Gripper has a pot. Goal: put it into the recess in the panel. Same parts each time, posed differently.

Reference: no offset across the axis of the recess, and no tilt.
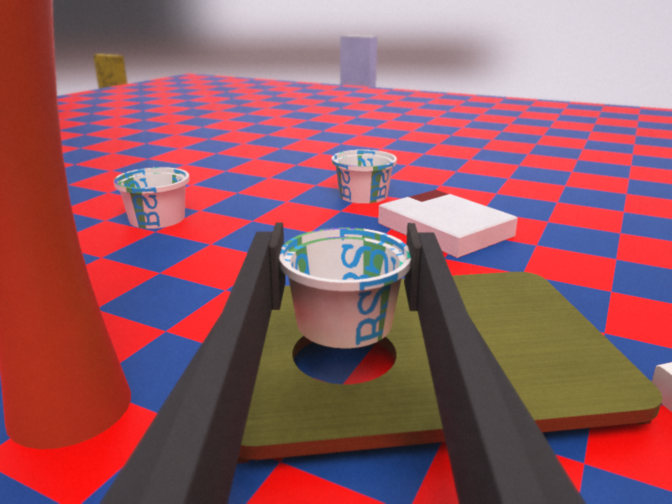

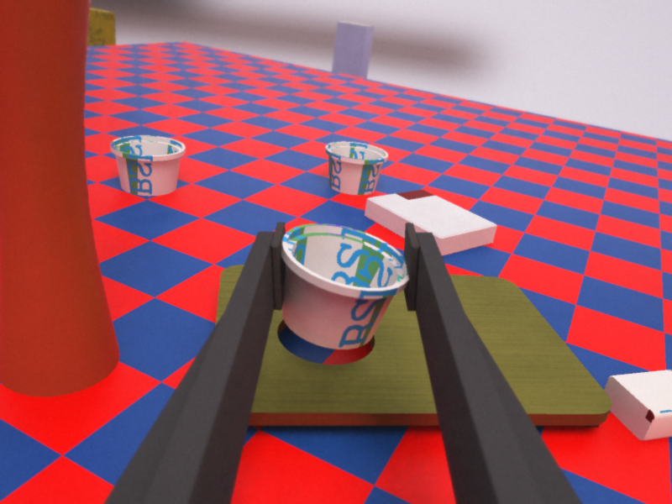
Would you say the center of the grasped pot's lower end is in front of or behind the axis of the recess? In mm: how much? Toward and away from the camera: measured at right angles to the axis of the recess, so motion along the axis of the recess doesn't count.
In front, 8 mm
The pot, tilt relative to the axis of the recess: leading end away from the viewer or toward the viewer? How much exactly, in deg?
Away, 1°
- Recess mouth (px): (326, 334)
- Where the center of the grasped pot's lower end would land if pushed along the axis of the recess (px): (323, 352)

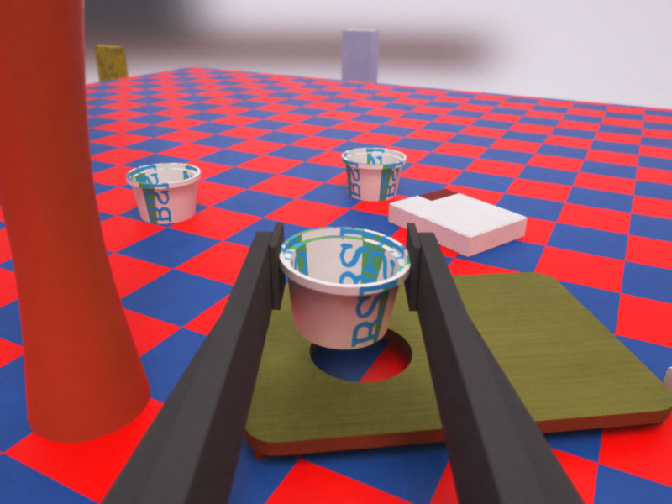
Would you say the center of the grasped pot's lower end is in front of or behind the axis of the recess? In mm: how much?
In front, 1 mm
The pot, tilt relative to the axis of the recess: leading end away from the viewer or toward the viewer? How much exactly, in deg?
Away, 2°
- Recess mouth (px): (360, 350)
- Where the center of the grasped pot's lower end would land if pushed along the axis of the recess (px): (339, 352)
